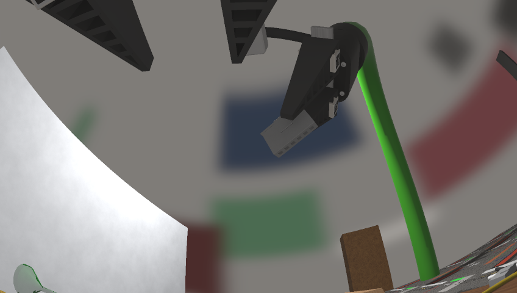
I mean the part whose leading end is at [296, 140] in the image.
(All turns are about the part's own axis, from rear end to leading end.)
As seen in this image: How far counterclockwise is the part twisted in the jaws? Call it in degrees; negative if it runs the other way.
28
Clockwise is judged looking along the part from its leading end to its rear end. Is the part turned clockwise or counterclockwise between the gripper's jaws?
counterclockwise
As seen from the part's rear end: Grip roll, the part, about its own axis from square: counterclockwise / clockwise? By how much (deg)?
clockwise, 28°
